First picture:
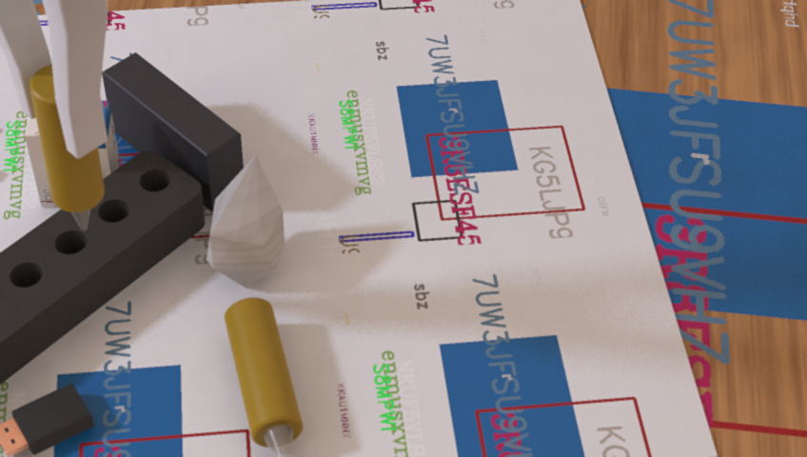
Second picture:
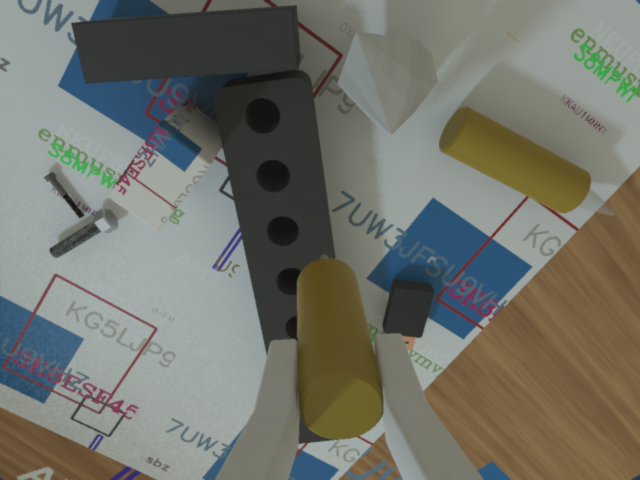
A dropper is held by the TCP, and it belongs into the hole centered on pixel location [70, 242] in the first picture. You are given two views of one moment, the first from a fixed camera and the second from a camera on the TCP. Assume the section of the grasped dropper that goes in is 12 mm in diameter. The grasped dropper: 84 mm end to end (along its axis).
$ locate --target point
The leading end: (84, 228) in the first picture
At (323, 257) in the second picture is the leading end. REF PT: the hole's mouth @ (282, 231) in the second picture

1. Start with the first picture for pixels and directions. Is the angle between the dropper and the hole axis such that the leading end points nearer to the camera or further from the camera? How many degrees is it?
further, 2°
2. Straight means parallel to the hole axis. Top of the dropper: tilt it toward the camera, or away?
Away
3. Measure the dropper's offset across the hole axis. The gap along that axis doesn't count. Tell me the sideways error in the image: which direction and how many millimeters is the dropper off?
Right, 6.4 mm
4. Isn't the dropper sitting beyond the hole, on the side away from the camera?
No
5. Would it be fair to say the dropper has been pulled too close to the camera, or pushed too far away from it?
pulled
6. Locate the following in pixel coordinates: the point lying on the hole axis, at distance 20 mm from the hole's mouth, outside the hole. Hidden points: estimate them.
(63, 210)
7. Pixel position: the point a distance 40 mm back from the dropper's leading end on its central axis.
(72, 162)
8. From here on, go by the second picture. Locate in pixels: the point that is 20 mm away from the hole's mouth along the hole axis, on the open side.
(280, 251)
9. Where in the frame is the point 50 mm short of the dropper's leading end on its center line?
(332, 330)
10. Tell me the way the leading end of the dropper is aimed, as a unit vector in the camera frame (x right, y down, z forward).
[-0.05, -0.40, 0.91]
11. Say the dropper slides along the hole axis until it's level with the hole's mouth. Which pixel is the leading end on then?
(322, 232)
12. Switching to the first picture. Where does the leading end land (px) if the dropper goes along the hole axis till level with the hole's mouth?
(91, 266)
